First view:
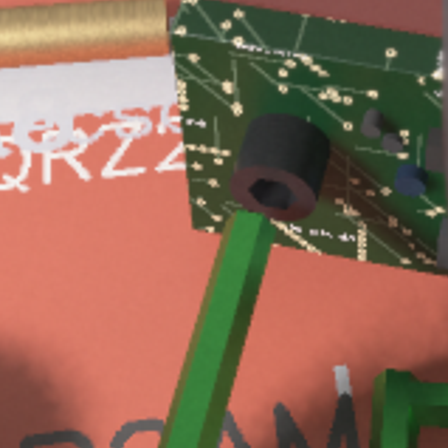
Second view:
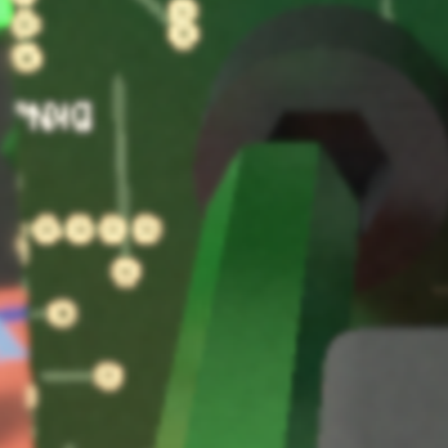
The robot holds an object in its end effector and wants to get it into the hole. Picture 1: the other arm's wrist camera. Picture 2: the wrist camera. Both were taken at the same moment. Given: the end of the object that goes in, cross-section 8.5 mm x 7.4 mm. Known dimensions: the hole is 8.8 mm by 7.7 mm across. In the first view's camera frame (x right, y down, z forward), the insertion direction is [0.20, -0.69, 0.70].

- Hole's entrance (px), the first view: (272, 194)
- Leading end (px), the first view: (252, 222)
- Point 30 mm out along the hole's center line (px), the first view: (224, 353)
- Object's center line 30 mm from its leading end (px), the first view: (203, 388)
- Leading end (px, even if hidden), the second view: (283, 204)
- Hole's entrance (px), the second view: (322, 174)
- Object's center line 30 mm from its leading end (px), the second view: (256, 394)
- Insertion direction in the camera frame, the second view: [0.02, -0.33, 0.94]
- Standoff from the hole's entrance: 6.1 mm
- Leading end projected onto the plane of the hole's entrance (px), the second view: (289, 174)
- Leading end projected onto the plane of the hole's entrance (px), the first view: (261, 192)

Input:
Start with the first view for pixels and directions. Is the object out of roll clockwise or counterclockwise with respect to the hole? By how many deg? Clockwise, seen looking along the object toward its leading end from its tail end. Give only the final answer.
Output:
0°

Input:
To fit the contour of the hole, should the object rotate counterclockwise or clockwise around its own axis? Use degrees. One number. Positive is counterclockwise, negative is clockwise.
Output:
0

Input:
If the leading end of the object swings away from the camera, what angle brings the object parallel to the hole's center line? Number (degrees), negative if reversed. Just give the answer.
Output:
1

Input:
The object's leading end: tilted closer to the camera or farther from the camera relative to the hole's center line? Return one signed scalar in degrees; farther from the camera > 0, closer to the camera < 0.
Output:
-1

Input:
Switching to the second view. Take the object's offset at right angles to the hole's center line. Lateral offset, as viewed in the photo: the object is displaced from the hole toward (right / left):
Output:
Left

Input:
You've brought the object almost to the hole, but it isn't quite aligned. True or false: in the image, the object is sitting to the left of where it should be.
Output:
True
